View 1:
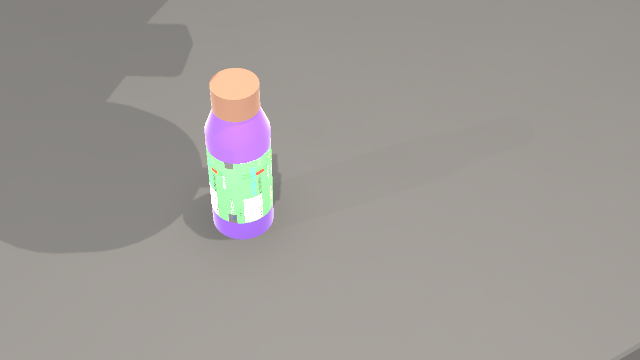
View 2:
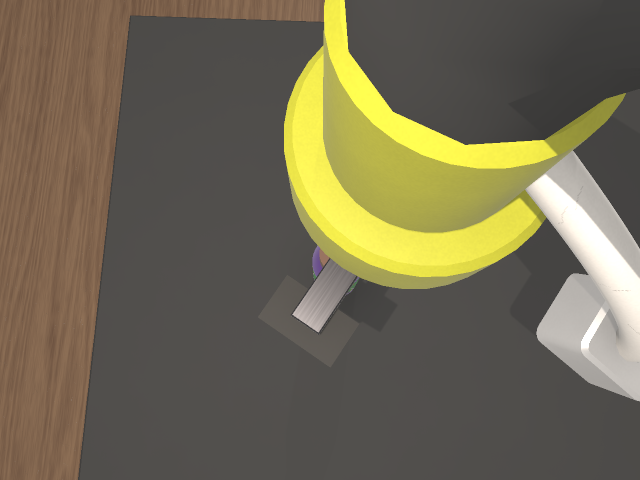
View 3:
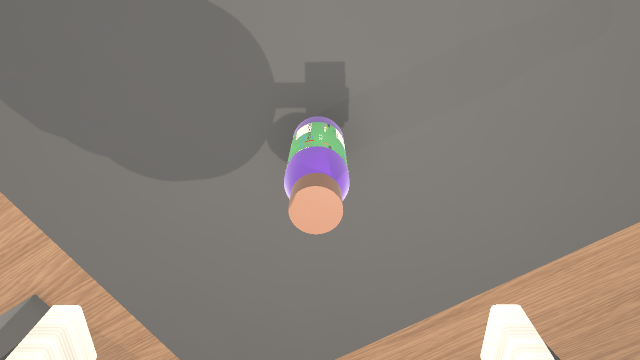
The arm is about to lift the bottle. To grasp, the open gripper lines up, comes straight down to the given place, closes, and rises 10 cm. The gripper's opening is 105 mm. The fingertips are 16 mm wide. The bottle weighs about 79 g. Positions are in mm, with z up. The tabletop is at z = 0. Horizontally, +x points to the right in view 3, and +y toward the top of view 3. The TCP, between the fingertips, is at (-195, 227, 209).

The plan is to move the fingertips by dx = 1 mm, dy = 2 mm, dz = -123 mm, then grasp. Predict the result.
A finger catches its edge, and pushes it aside.
